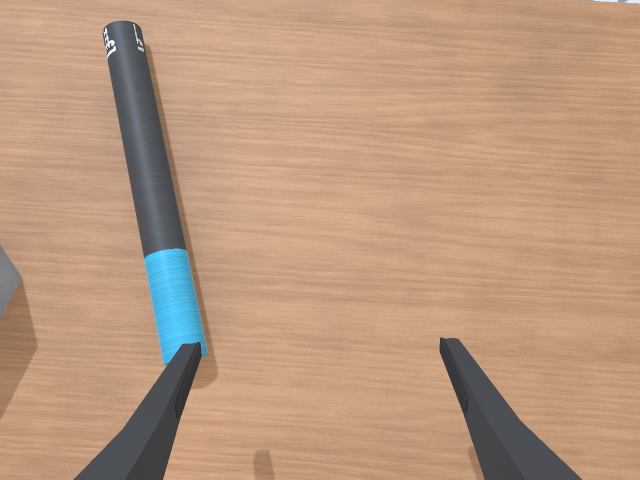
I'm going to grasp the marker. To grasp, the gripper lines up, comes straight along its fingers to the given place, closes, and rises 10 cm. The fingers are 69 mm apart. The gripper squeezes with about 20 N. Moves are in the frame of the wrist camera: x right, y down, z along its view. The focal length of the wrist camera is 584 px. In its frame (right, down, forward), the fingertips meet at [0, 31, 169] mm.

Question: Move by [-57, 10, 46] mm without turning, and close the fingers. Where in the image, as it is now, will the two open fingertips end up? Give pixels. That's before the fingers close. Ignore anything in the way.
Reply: [71, 351] and [258, 347]

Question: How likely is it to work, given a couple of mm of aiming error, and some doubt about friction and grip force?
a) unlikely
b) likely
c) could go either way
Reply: b
